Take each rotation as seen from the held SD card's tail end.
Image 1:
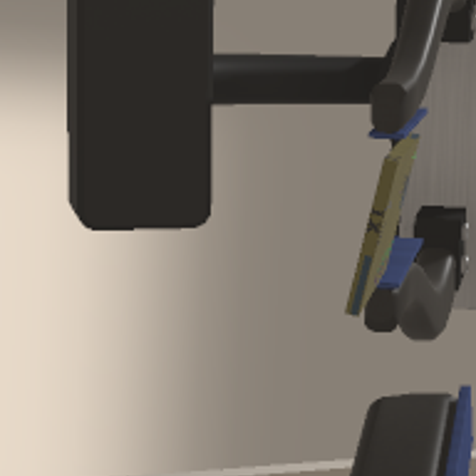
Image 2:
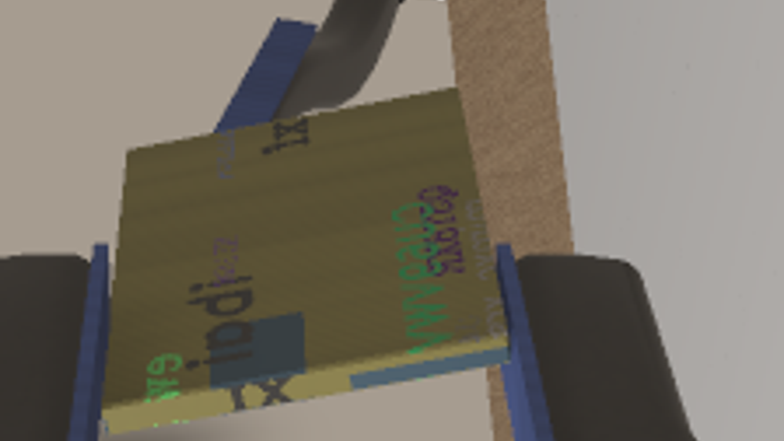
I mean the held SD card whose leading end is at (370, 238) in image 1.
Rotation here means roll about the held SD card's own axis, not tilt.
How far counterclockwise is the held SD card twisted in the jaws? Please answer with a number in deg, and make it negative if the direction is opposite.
12

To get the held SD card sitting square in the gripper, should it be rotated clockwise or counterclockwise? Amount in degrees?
Clockwise, 12°

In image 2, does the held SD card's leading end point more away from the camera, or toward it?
Away
